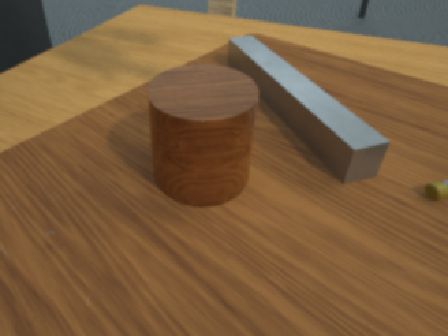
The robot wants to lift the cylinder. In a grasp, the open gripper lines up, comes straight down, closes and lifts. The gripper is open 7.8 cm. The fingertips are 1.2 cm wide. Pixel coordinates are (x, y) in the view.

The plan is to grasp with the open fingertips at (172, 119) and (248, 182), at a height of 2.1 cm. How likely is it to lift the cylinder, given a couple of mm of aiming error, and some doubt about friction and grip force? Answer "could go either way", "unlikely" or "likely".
likely
